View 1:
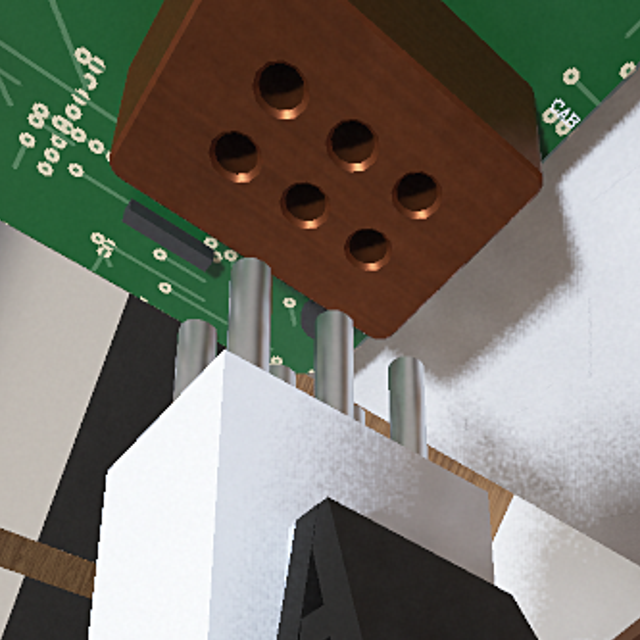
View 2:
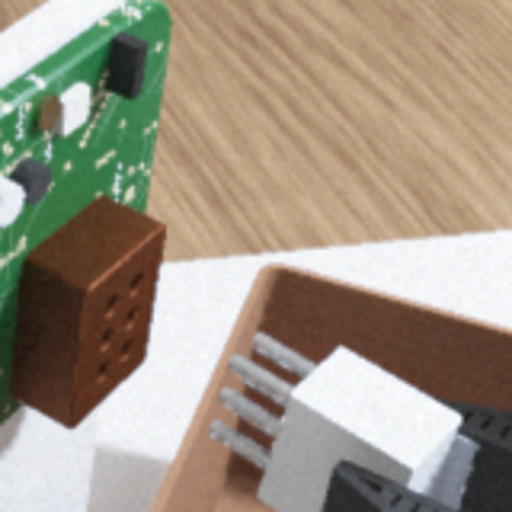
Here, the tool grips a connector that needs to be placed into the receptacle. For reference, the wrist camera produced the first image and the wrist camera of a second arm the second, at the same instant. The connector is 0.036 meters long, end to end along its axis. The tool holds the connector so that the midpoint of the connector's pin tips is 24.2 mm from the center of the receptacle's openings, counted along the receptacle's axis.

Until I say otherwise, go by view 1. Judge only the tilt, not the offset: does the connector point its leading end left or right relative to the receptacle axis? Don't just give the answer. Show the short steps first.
Leading end at [305, 351]
10 mm back along its center line: [303, 447]
If it were straight, that would be at [299, 442]
The difference has a component of 4.5 px right
At about 12.45 px/mm, that's 4.5 / 12.45 = 0.4 mm
Its rear end leans asin(0.4 / 10) = 2° that way, so its leading end points left
Answer: left
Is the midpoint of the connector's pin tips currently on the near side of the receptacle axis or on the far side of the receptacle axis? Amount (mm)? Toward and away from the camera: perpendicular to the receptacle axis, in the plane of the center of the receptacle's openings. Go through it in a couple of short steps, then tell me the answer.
View 1: leading end at [305, 351], receptacle at [328, 176]
View 2: leading end at [234, 383], receptacle at [119, 328]
Let g be the gap along the axis, d the offset away from view 1's camera, and s the offset to the right in view 1
s ≈ -1.2 mm
In view 1 it looks 13.2 mm out along the axis: 0.57 g + 0.82 d + 0.01 s = 13.2
In view 2 it looks 22.2 mm out along the axis: 0.93 g - 0.09 d + 0.35 s = 22.2
Solving: g = 24.3 mm, d = -0.7 mm
Answer: 0.7 mm to the near side
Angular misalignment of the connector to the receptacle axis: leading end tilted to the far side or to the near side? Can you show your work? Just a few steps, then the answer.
Leading end at [305, 351]
10 mm back along its center line: [303, 447]
If it were straight, that would be at [299, 442]
The difference has a component of 5.0 px to the far side
At about 8.36 px/mm, that's 5.0 / 8.36 = 0.6 mm
Its rear end leans asin(0.6 / 10) = 3° that way, so its leading end points to the near side
Answer: near side
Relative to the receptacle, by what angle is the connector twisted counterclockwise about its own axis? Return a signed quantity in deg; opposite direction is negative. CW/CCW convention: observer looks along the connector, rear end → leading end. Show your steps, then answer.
Across its leading end, its midline runs from [212, 298] to [385, 398]
Matched to the receptacle, that would run from [209, 300] to [388, 395]
So it's rolled about 2° clockwise
Answer: -2
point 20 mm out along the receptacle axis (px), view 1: [320, 324]
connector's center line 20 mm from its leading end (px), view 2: [332, 443]
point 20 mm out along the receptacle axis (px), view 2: [212, 378]
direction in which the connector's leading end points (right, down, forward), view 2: [-0.74, -0.45, 0.51]
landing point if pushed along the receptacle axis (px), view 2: [119, 323]
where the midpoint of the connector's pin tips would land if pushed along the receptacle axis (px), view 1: [316, 168]
